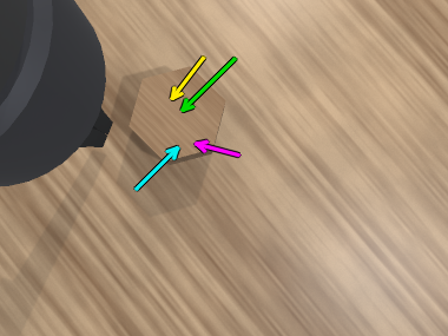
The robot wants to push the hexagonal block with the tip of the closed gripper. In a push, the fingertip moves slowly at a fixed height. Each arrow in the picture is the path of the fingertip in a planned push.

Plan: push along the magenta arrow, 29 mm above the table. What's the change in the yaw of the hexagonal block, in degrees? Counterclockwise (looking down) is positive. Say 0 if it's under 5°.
-11
